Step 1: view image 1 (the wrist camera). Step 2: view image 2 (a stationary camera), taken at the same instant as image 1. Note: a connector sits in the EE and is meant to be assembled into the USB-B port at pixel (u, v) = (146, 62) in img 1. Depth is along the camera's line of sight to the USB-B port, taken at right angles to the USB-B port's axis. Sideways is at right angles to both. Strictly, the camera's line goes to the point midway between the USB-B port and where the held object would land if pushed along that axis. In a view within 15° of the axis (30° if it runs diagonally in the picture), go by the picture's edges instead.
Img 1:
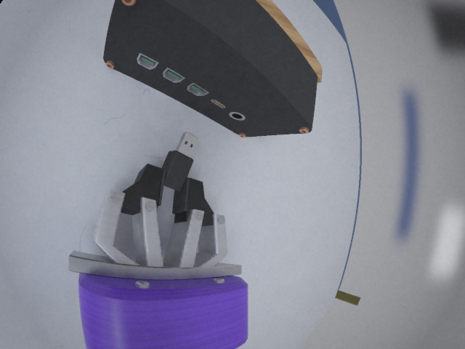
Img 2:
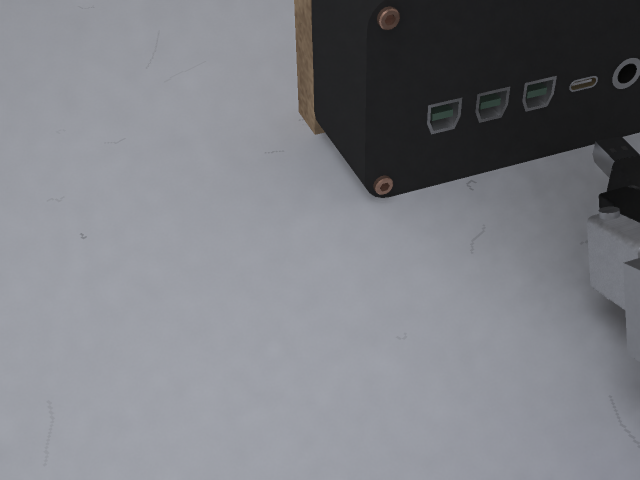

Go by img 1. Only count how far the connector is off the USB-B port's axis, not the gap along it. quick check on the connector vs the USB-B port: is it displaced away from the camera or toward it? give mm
away from the camera, 16.5 mm
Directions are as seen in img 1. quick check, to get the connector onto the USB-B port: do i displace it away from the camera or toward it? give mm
toward the camera, 16.5 mm
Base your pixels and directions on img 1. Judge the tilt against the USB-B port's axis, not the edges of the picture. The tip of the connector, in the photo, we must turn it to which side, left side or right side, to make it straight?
left
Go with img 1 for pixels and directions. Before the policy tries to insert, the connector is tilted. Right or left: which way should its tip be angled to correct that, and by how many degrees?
Left, 5 degrees
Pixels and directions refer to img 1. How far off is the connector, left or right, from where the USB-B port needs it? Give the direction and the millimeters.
36.7 mm right
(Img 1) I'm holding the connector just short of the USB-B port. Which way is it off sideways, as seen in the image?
Right.
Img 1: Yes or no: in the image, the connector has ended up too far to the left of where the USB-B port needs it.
No
